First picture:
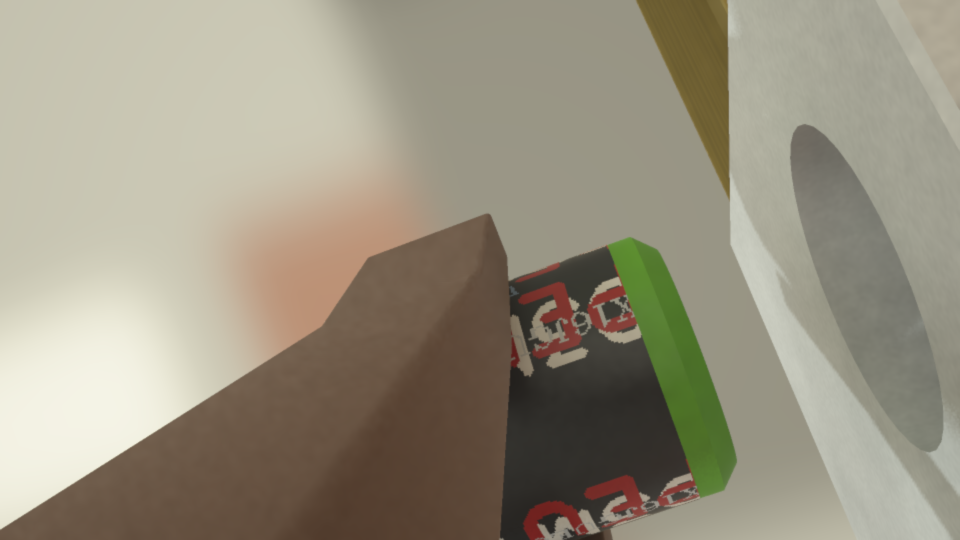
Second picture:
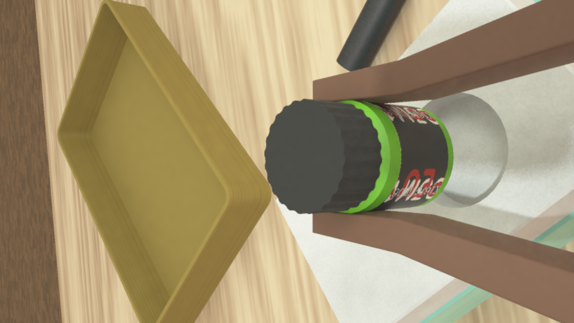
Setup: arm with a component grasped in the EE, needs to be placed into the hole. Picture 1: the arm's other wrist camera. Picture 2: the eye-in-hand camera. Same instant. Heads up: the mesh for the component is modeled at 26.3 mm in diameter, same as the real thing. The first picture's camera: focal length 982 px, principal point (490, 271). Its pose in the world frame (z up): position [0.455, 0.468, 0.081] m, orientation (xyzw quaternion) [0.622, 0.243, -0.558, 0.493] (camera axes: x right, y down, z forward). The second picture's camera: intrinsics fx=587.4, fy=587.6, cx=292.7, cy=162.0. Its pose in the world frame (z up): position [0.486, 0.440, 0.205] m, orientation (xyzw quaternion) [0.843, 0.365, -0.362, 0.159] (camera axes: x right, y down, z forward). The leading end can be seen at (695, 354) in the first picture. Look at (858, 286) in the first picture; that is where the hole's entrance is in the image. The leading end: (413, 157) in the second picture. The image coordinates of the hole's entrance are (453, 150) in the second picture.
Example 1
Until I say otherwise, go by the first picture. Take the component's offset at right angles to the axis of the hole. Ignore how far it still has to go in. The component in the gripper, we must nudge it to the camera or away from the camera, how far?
To the camera, 2.5 mm.
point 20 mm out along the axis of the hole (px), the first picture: (657, 356)
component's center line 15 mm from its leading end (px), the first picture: (552, 404)
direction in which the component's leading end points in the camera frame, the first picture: [0.93, -0.34, -0.11]
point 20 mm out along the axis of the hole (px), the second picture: (411, 149)
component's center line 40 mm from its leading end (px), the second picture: (306, 156)
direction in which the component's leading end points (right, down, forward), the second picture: [0.73, 0.00, 0.69]
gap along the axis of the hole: 16.4 mm
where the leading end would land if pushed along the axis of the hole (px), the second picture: (447, 157)
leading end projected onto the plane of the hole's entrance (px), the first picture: (856, 298)
